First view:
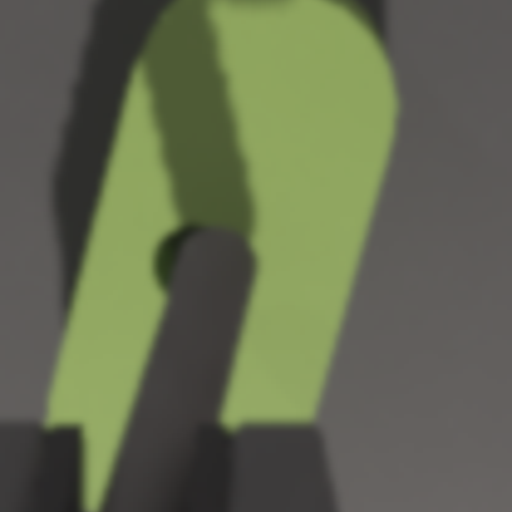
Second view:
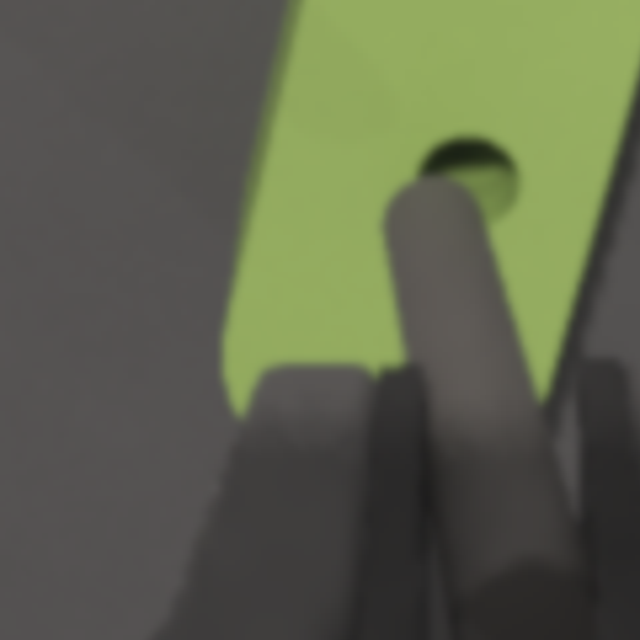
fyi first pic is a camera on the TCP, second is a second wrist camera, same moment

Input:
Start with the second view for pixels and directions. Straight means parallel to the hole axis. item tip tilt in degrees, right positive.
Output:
-4

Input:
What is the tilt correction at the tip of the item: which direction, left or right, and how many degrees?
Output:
Right, 4°

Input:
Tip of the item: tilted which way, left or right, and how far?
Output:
4° to the left

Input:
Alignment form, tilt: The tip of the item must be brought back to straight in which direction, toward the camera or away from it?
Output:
The tip must be brought back 12° toward the camera.

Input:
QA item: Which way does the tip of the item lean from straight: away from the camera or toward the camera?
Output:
The tip leans 12° away from the camera.

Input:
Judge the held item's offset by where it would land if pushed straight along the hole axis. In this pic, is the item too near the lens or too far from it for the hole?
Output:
Too far

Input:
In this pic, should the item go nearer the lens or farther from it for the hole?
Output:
Nearer

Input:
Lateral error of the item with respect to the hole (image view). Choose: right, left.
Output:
Left

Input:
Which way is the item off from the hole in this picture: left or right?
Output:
left

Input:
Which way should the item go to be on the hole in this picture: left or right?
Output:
right
